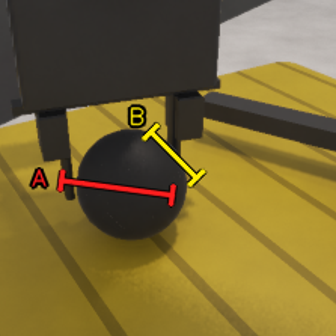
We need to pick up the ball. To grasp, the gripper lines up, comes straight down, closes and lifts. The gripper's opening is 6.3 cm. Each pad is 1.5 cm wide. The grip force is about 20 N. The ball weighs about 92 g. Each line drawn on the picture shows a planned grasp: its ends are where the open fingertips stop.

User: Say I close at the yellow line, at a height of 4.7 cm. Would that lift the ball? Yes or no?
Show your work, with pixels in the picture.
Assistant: Open fingertips: (150, 132) and (196, 177)
Way in: clear.
The fingers overlap it by 1.2 cm from their tips.
They meet a corner or a slope.
That's too steep for friction to hold.
Answer: No
